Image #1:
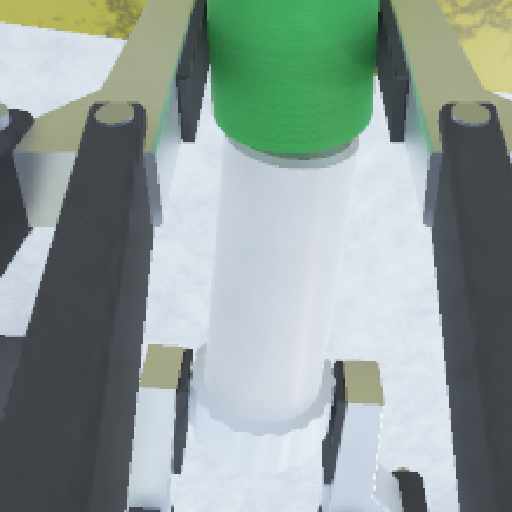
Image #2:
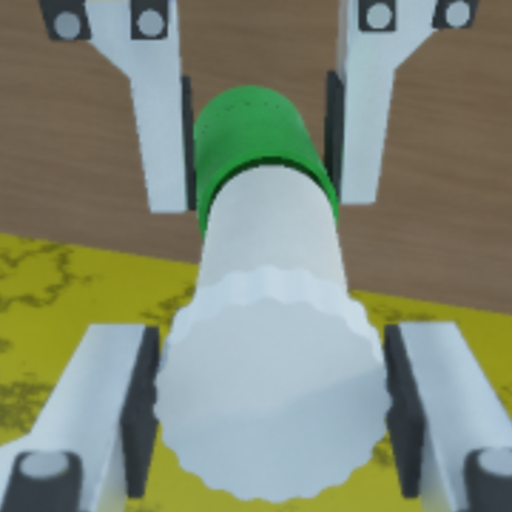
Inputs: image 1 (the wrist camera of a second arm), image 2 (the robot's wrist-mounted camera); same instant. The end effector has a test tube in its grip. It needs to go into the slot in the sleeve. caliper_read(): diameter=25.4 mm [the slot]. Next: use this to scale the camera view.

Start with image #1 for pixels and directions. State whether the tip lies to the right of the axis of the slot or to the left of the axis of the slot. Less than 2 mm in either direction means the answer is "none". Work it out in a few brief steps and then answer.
Tip at [292, 126], slot at [292, 106]
Gap along the axis ≈ 4.2 mm
Pushed straight in, it lands at [292, 106]
Its miss has a component of 0.0 px to the right
Scale that way ≈ 5.62 px/mm
Offset = 0.0 / 5.62 = 0.0 mm
Answer: none

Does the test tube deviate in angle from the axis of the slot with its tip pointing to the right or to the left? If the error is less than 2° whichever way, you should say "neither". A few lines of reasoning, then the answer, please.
Tip at [292, 126]
50 mm back along its center line: [267, 338]
If it were straight, that would be at [292, 327]
The difference has a component of 25.1 px to the left
At about 4.78 px/mm, that's 25.1 / 4.78 = 5.3 mm
Its back end leans asin(5.3 / 50) = 6° that way, so its tip points to the right
Answer: Right

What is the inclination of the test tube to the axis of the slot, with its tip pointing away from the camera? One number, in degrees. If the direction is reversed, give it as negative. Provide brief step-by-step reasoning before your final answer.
Tip at [292, 126]
50 mm back along its center line: [267, 338]
If it were straight, that would be at [292, 327]
The difference has a component of 12.5 px nearer to the camera
At about 3.8 px/mm, that's 12.5 / 3.8 = 3.3 mm
Its back end leans asin(3.3 / 50) = 4° that way, so its tip points further from the camera
Answer: 4
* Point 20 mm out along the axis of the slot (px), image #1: [292, 197]
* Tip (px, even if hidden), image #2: [271, 225]
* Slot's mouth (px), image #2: [268, 217]
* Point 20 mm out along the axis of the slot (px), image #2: [280, 259]
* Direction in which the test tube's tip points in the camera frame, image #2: [0.01, -0.48, 0.88]
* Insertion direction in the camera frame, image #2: [-0.09, -0.53, 0.84]
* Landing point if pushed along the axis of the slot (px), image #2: [268, 217]

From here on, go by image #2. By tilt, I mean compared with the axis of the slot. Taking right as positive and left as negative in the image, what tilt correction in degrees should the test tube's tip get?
-5°
